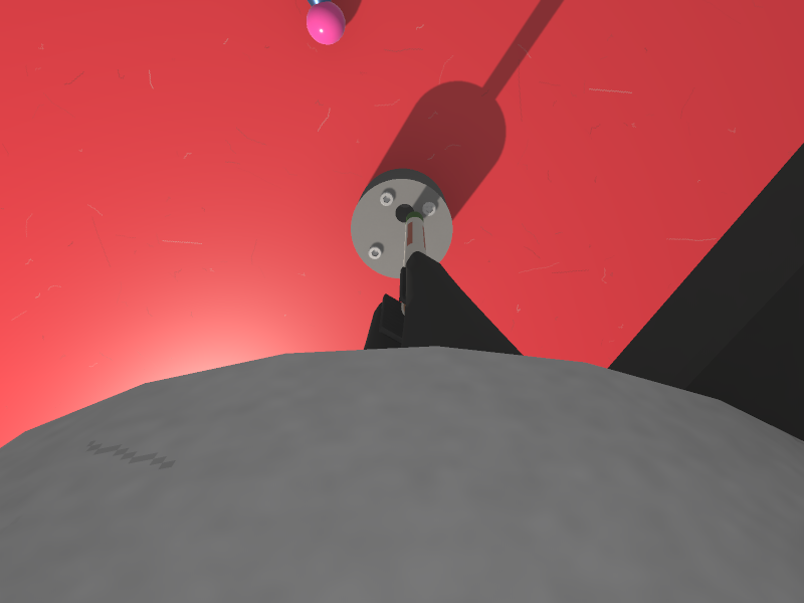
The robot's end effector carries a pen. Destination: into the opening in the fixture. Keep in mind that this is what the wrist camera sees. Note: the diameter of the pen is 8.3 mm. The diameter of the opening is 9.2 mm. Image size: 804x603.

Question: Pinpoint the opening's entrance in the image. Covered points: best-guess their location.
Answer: (404, 213)

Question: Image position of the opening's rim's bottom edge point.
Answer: (404, 222)

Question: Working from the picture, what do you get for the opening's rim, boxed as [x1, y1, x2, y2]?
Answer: [395, 203, 414, 222]

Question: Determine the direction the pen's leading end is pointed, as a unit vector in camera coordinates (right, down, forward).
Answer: [0.01, -0.37, 0.93]

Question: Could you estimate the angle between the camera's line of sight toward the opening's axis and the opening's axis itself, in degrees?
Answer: 12

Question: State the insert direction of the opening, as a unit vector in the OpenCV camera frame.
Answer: [0.00, -0.37, 0.93]

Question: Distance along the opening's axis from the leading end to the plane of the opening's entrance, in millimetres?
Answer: Hard to tell from nearly end-on: about 0 to 6 mm. A look from the side would help.

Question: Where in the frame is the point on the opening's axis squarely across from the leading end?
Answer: (404, 214)

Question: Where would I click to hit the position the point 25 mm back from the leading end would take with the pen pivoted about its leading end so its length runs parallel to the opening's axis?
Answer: (415, 232)

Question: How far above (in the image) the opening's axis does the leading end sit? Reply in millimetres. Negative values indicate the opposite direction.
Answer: -2.5

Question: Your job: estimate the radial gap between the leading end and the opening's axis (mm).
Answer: 5.3
